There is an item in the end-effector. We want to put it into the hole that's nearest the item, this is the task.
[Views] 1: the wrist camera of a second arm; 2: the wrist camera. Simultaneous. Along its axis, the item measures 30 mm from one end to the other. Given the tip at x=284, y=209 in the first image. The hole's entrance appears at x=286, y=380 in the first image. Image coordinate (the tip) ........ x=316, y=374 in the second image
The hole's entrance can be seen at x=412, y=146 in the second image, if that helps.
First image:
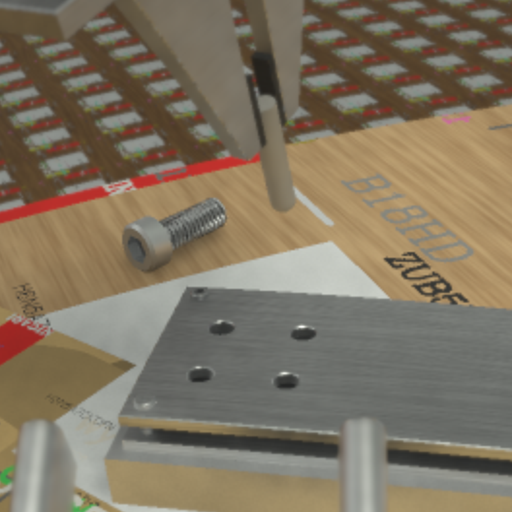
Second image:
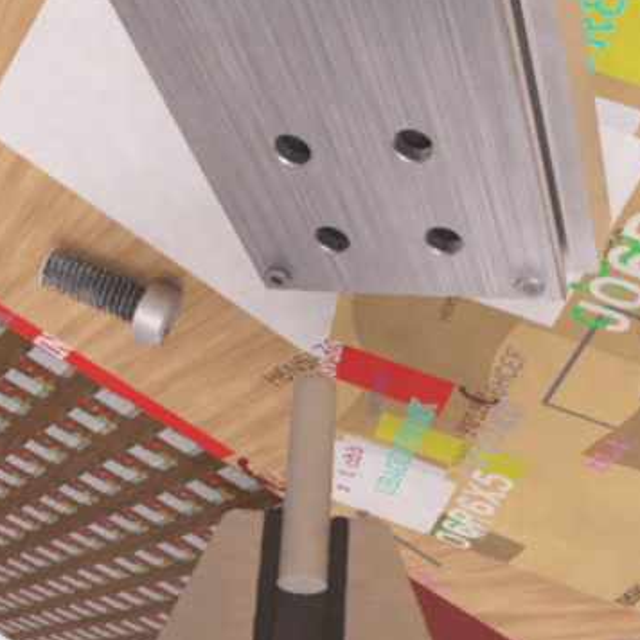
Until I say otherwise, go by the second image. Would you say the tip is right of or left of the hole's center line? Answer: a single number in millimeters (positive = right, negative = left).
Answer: -0.6
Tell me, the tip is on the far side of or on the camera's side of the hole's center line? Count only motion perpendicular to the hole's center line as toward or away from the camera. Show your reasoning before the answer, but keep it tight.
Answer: The second image: tip at x=316, y=374, hole at x=412, y=146
The first image: tip at x=284, y=209, hole at x=286, y=380
Let g be the gap along the axis, d the offset away from the second image's camera, and s the offset to the right in the second image
s ≈ -0.6 mm
In the second image it looks 33.2 mm out along the axis: 0.71 g + 0.71 d = 33.2
In the first image it looks 1.8 mm across the axis (right is positive): -0.71 d - 0.7 s = 1.8
Solving: g = 48.7 mm, d = -1.9 mm
Final answer: camera's side
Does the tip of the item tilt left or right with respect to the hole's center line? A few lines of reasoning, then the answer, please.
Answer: Tip at x=316, y=374
30 mm back along its center line: x=302, y=582
If it were straight, that would be at x=236, y=572
The difference has a component of 64.1 px right
At about 8.3 px/mm, that's 64.1 / 8.3 = 7.7 mm
Its rear end leans asin(7.7 / 30) = 15° that way, so its tip points left
Final answer: left
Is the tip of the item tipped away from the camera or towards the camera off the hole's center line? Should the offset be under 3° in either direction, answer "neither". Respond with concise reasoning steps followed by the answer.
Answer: If it were straight, the item would be seen about 60° from end-on
It's seen about 56° from end-on
Its rear end leans 60 - 56 = 4° towards the camera, so its tip points away from the camera
Final answer: away
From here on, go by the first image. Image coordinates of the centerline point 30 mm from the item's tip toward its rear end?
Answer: x=262, y=104
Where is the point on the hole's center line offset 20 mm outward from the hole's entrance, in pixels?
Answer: x=282, y=313
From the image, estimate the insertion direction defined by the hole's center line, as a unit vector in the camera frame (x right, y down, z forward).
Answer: [0.03, 0.73, 0.68]
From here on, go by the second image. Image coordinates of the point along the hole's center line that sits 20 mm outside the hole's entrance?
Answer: x=377, y=233
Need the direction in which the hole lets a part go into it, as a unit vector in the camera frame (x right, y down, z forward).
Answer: [0.33, -0.79, 0.53]
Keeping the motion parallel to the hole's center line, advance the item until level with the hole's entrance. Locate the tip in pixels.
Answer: x=412, y=137
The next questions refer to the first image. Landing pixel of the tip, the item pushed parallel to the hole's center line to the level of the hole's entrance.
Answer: x=293, y=382
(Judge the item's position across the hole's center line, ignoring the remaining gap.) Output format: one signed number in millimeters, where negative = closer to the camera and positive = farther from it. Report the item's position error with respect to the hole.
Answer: -0.9
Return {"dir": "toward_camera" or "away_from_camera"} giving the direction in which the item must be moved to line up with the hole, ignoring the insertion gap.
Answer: {"dir": "away_from_camera"}
